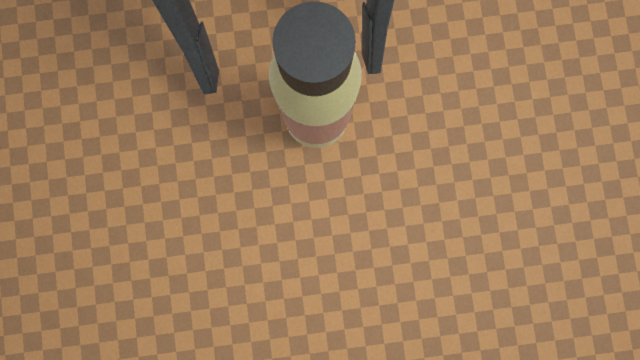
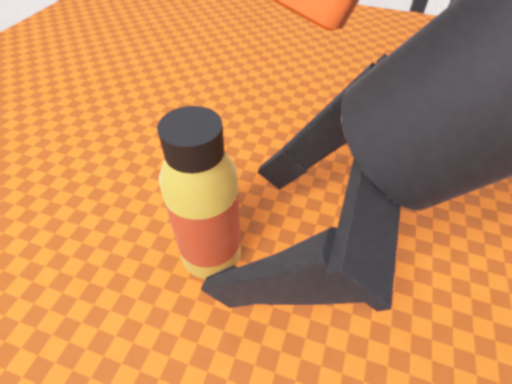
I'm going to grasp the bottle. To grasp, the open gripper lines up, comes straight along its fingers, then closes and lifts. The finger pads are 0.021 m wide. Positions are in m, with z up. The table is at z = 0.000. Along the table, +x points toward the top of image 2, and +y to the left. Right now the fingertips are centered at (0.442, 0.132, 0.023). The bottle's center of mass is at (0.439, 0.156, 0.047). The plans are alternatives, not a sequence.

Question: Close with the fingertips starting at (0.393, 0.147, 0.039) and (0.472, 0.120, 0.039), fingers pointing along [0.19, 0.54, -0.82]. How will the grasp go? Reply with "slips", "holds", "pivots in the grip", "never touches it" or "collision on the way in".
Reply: slips

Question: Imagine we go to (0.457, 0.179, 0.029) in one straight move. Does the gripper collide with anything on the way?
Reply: No

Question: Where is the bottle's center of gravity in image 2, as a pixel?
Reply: (204, 207)

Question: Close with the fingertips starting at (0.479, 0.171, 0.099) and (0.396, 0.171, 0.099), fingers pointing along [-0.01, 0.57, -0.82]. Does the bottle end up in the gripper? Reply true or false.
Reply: true

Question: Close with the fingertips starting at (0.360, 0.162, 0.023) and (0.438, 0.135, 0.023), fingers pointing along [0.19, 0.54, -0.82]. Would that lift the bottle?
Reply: No

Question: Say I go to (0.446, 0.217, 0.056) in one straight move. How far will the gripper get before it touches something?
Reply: All the way

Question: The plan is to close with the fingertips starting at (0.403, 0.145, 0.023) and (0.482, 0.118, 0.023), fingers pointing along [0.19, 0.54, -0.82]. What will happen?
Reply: A finger catches its edge, and pushes it aside.

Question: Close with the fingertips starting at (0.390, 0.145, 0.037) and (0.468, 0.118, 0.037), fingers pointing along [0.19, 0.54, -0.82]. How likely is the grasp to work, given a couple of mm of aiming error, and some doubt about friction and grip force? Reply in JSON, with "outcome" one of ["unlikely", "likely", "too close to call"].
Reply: {"outcome": "unlikely"}

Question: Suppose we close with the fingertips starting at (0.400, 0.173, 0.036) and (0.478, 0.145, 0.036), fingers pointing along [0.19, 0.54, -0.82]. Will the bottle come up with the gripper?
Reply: Yes.

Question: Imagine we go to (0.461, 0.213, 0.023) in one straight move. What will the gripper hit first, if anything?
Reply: The bottle
